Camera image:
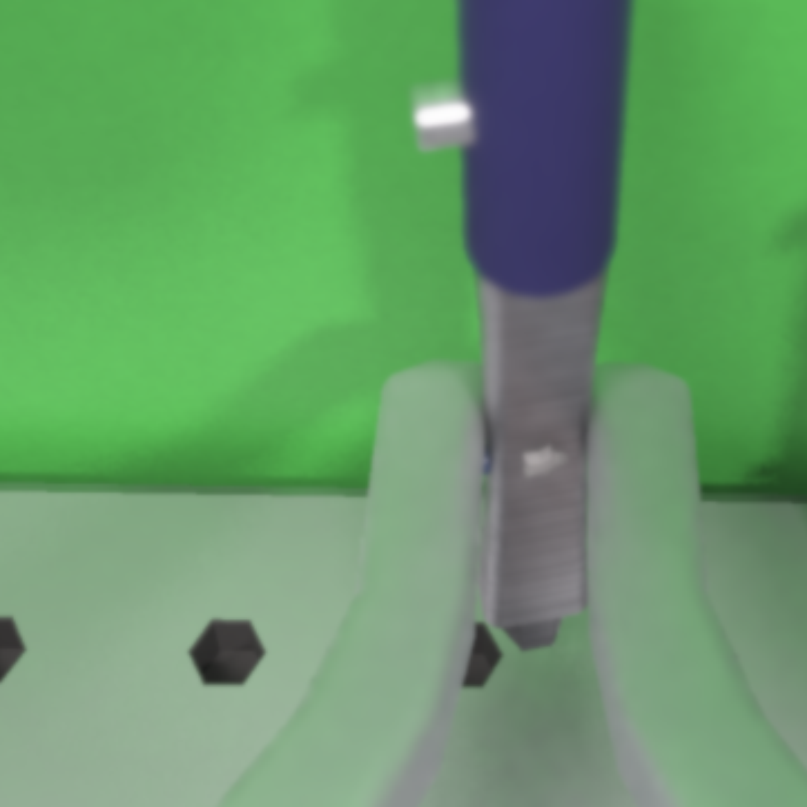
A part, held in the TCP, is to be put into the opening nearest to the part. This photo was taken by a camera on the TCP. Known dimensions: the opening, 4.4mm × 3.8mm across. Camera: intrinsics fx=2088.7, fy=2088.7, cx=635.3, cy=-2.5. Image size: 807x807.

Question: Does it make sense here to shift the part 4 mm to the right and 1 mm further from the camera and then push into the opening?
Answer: Not yet. That move goes the wrong way. Swing the part's rear end 2° nearer to the camera, pivoting on its tip. Twist it 12° clockwise, as seen from its rear end. Move the part 4 mm to the left and 1 mm further from the camera. Then guide it straight in.
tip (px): [532, 624]
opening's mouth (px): [464, 654]
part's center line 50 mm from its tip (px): [543, 112]
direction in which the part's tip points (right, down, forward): [-0.05, 0.66, 0.75]
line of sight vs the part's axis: 24°
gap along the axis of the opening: 7 mm
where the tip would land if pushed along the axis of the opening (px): [530, 665]
